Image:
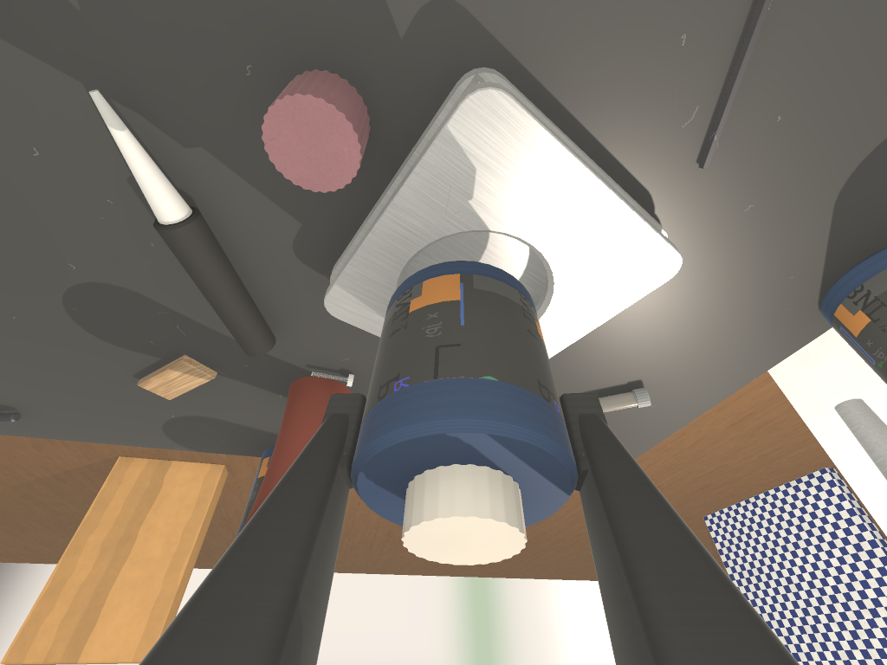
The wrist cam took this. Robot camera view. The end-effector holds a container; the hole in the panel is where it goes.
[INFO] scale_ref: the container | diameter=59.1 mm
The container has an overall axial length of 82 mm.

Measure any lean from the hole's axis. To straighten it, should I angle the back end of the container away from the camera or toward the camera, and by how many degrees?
Away from the camera, 7 degrees

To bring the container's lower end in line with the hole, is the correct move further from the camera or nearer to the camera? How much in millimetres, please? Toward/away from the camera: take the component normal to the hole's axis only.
2.5 mm nearer

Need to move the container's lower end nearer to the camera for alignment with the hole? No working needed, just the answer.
Yes

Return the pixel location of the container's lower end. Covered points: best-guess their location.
(460, 322)

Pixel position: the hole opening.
(474, 297)

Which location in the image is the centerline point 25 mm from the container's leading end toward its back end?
(461, 368)

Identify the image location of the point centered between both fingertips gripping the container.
(462, 405)

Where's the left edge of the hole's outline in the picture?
(402, 303)

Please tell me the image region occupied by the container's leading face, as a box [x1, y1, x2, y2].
[392, 262, 529, 369]

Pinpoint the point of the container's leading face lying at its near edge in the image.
(455, 262)

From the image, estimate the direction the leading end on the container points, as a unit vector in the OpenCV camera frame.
[0.02, -0.65, 0.76]

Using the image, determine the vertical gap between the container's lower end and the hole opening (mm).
11.0

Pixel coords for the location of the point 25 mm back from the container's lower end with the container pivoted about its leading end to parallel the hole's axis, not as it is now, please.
(463, 373)

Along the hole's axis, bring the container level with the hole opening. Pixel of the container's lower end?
(459, 303)
